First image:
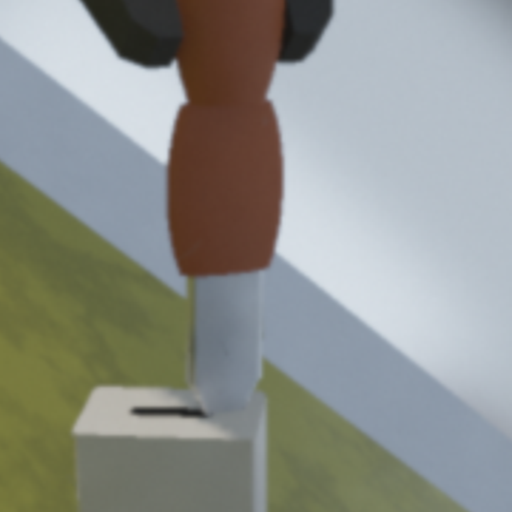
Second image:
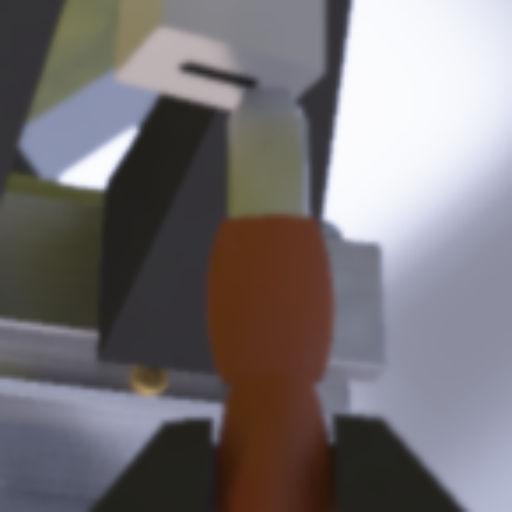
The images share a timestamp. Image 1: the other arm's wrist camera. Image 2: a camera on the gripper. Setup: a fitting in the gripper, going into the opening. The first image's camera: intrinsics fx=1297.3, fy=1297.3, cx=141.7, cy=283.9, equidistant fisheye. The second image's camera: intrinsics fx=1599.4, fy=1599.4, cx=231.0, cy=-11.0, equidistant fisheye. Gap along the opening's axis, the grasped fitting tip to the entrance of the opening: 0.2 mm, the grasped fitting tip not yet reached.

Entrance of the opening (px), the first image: [171, 412]
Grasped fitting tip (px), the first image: [223, 410]
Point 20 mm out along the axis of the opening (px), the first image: [162, 153]
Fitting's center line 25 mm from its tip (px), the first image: [226, 79]
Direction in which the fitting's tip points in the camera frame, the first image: [0.01, 0.96, 0.29]
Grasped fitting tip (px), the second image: [265, 89]
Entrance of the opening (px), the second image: [218, 75]
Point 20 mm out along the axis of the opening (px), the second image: [210, 325]
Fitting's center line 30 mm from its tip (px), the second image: [274, 473]
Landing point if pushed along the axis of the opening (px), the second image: [266, 87]
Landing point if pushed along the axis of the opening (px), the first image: [223, 413]
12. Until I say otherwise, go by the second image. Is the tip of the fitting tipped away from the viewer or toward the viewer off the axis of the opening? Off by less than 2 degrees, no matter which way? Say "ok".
ok
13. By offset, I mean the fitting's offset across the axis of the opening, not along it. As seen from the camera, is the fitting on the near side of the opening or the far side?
far
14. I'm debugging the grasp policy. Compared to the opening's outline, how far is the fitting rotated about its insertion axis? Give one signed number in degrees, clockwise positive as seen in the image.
-27°
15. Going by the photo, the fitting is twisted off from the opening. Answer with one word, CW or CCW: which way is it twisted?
CCW
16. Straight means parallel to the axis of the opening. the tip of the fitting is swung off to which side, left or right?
left
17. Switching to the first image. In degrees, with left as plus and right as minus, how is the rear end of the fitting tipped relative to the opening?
-2°
